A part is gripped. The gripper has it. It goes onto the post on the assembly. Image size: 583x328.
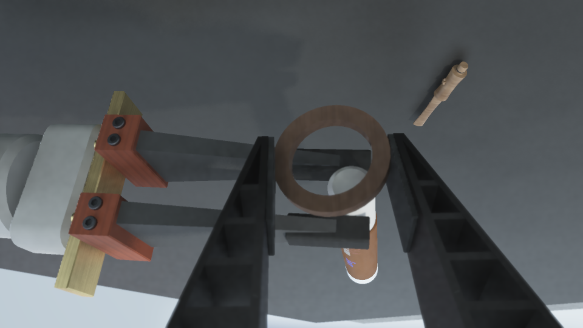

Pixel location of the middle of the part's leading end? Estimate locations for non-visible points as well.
[332, 161]
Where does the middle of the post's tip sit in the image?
[350, 185]
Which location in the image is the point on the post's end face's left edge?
[332, 188]
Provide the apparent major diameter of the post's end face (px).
37
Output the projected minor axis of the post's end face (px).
34
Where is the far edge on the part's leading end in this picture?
[324, 113]
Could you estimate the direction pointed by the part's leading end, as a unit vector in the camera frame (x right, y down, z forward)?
[0.26, 0.42, 0.87]
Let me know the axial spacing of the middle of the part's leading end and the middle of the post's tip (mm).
13
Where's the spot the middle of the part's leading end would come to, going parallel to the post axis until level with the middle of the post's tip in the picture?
[335, 176]
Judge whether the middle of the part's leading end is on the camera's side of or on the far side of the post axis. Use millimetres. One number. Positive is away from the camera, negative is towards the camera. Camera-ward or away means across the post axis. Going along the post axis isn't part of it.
5
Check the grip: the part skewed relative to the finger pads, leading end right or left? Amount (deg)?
14.0 deg right
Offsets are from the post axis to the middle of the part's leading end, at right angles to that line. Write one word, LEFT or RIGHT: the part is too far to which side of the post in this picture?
LEFT
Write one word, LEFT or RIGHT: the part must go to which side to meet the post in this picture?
RIGHT
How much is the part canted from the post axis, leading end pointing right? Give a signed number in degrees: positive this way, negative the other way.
4.7
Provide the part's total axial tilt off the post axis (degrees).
4.7
